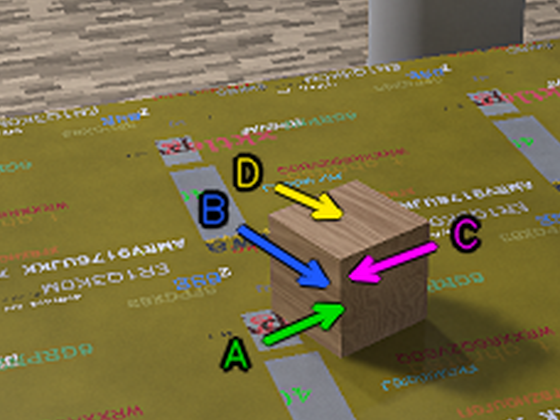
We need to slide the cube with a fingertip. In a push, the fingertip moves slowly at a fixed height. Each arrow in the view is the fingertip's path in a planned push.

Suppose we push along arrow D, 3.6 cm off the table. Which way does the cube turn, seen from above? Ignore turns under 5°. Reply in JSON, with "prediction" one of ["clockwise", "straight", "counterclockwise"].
{"prediction": "clockwise"}
